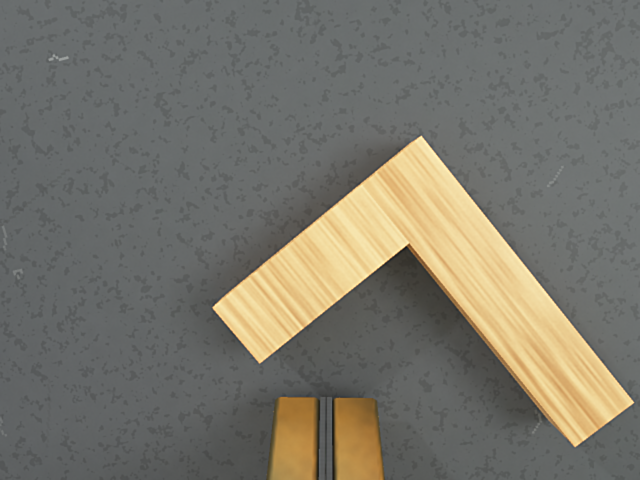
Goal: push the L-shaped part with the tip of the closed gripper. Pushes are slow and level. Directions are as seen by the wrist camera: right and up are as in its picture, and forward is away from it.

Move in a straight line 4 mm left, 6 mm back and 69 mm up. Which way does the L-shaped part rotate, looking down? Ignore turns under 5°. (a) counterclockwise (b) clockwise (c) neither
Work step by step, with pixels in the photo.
The push goes from [325, 413] to [312, 165].
In the photo, it goes mostly up.
The center of mass is at [425, 283].
The push's line passes left of the center of mass.
Pushing up, left of the center of mass, turns it clockwise.
Answer: b

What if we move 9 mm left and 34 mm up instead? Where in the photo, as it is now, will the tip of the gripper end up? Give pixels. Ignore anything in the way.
[293, 294]
